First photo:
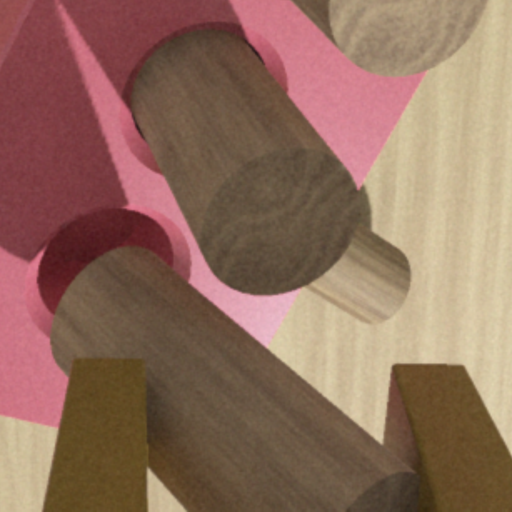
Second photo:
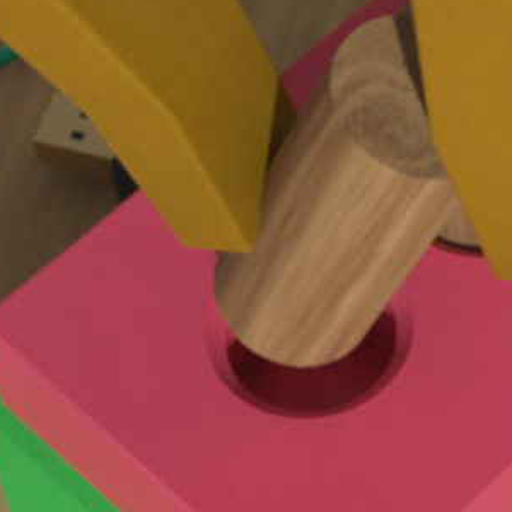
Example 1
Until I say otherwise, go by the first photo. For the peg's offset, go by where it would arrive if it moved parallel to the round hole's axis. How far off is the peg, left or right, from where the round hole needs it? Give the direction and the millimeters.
1.1 mm left
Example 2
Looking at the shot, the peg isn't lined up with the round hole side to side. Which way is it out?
Left
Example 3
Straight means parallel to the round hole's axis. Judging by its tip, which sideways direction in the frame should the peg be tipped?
Right
